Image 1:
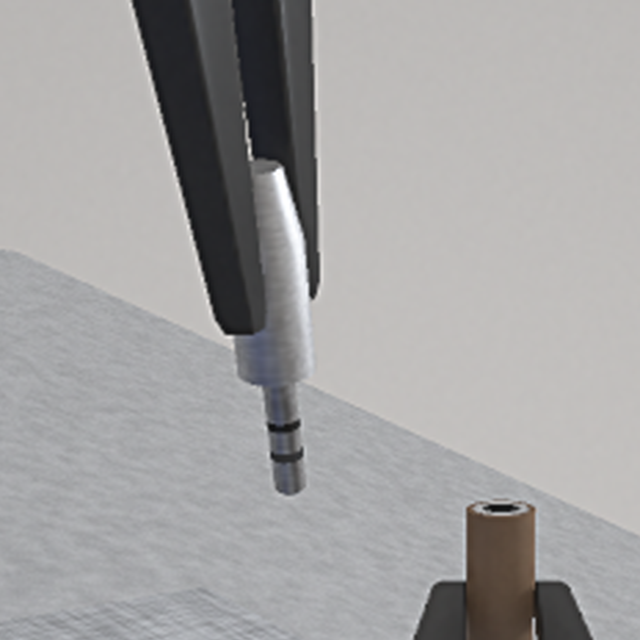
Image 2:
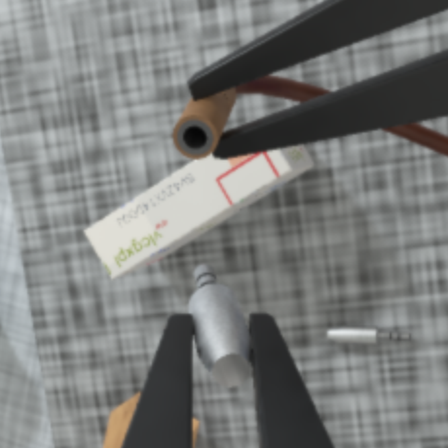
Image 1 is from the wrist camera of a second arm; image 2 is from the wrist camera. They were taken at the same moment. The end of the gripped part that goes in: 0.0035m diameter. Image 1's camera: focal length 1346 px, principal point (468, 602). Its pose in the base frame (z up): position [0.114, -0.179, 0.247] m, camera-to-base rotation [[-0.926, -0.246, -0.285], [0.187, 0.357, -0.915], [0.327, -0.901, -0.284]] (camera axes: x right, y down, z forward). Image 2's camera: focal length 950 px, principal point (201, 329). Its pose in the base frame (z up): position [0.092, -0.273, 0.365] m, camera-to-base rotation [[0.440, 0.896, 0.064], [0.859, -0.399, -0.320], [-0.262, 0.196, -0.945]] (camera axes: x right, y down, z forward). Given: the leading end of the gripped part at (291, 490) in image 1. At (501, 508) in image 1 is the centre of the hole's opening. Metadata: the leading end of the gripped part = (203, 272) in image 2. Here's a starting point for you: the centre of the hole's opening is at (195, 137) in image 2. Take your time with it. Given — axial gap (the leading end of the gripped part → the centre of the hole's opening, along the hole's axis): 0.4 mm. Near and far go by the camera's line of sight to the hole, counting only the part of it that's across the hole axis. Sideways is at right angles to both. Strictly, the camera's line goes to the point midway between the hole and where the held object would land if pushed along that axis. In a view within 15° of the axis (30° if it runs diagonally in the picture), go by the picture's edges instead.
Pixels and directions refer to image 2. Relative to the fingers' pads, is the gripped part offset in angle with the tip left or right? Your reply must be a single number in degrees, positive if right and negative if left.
-6
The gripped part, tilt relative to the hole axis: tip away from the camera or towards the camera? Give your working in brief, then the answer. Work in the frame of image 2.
Tip at (203, 272)
30 mm back along its center line: (226, 354)
If it were straight, that would be at (171, 365)
The difference has a component of 26.5 px towards the camera
At about 5.86 px/mm, that's 26.5 / 5.86 = 4.5 mm
Its back end leans asin(4.5 / 30) = 9° that way, so its tip points away from the camera
Answer: Away
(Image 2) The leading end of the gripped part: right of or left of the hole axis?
Right
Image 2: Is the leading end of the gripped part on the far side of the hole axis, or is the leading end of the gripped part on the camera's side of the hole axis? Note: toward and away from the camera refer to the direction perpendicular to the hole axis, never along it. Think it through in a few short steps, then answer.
Image 2: tip at (203, 272), hole at (195, 137)
Image 1: tip at (291, 490), hole at (501, 508)
Let g be the gap along the axis, d the offset away from image 2's camera, and s the offset to the right in image 2
s ≈ 9.8 mm
In image 2 it looks 19.4 mm out along the axis: 0.36 g + 0.93 d - 0.08 s = 19.4
In image 1 it looks 1.8 mm out along the axis: 0.97 g + 0.15 d - 0.19 s = 1.8
Solving: g = 0.4 mm, d = 21.5 mm
Answer: Far side
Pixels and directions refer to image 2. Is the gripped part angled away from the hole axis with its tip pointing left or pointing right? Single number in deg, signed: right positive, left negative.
-13
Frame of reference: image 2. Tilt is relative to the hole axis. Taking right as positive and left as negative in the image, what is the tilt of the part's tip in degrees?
-13°
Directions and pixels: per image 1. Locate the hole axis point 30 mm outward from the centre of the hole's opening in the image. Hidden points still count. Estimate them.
(503, 208)
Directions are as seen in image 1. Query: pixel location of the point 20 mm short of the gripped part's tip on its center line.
(270, 314)
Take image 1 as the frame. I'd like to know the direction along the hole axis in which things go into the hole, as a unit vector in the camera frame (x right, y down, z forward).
[0.00, 0.95, 0.31]
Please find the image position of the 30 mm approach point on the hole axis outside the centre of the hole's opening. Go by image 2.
(157, 211)
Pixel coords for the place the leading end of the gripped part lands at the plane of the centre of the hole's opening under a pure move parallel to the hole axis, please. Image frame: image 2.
(204, 271)
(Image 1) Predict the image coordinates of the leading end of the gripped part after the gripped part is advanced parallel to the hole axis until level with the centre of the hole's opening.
(291, 494)
